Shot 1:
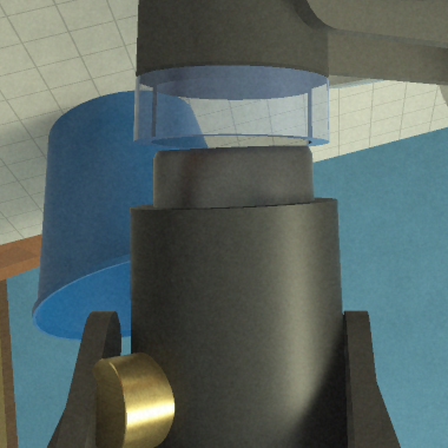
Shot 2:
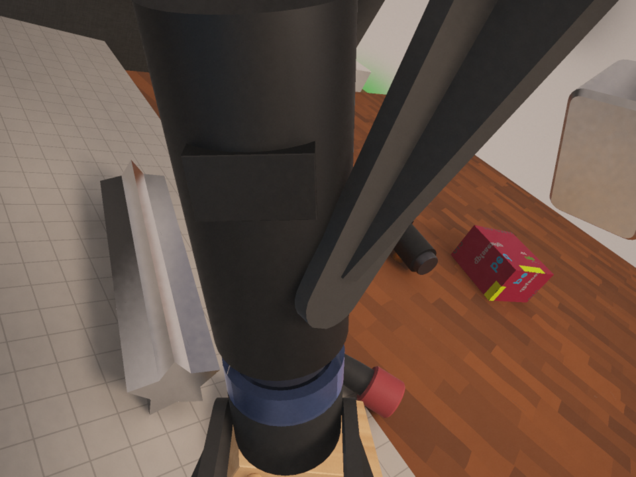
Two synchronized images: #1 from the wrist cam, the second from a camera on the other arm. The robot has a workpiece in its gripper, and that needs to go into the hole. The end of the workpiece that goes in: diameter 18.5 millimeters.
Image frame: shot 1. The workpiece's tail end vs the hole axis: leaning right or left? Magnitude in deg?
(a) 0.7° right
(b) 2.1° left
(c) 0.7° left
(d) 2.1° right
d
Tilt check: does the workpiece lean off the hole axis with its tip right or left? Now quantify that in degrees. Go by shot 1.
2.1° left
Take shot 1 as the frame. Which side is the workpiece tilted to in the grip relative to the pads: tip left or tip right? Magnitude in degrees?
1.9° left
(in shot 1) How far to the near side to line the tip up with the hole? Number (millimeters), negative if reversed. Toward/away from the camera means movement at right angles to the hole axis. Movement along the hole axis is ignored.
0
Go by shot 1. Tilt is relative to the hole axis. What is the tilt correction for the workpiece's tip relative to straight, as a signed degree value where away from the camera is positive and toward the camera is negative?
+2.9°
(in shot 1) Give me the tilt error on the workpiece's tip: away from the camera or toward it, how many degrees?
Toward the camera, 2.9°
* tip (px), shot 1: (232, 148)
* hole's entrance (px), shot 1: (232, 142)
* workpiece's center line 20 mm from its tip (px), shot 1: (237, 327)
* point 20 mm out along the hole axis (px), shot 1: (230, 322)
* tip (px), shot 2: (283, 346)
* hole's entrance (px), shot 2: (283, 348)
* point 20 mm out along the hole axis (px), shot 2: (278, 263)
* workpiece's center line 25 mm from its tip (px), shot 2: (273, 240)
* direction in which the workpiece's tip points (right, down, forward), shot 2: [0.02, 0.78, 0.62]
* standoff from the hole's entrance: 1 mm
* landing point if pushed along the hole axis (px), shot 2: (284, 348)
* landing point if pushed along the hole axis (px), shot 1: (233, 142)
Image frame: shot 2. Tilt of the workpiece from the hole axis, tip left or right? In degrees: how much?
1.6° right
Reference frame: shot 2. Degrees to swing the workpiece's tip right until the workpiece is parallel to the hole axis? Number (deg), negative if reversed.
-1.6
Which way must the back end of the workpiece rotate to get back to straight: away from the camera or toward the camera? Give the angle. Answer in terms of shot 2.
Away from the camera, 3.2°
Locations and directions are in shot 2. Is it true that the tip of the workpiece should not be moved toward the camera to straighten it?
No
